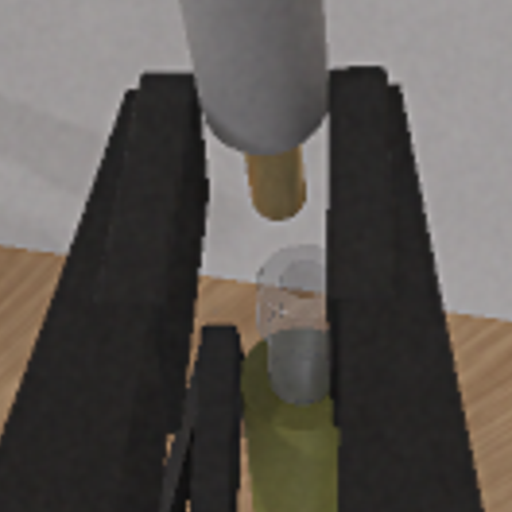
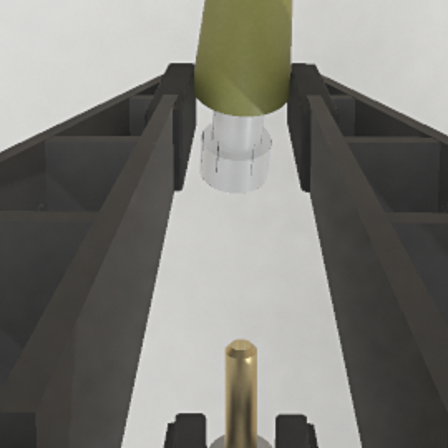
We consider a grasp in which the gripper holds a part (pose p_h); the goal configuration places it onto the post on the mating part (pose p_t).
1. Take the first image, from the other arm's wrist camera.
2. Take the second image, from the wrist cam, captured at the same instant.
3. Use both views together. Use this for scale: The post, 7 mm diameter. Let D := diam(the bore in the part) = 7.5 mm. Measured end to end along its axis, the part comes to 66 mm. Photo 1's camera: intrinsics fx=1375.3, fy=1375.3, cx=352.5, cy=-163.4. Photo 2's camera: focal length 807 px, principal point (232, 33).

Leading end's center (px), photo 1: (306, 278)
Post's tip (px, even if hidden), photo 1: (279, 199)
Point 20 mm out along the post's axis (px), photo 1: (288, 266)
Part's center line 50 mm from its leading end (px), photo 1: (296, 497)
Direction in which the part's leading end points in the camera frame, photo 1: [0.05, -0.88, -0.48]
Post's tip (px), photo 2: (241, 344)
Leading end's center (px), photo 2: (233, 171)
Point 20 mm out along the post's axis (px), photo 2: (241, 255)
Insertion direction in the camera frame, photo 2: [0.00, 0.99, 0.15]
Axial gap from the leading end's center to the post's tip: 36.3 mm
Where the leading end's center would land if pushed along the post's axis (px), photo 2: (233, 332)
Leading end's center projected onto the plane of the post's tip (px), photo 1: (292, 162)
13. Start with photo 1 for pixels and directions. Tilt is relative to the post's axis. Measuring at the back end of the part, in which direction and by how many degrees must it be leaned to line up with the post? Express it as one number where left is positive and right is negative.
-7°
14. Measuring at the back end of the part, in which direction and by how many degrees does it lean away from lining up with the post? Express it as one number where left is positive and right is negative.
+7°
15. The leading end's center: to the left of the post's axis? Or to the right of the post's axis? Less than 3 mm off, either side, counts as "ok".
ok
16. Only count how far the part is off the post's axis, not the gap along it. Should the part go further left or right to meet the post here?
left
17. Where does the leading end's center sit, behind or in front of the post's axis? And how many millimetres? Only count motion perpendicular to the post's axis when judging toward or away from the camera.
Behind, 4.8 mm
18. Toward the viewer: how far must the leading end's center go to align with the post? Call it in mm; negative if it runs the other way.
4.8
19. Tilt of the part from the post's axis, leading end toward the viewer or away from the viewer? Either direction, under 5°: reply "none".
Away
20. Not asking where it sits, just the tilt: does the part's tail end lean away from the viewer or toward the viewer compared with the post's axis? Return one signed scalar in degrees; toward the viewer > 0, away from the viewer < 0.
20
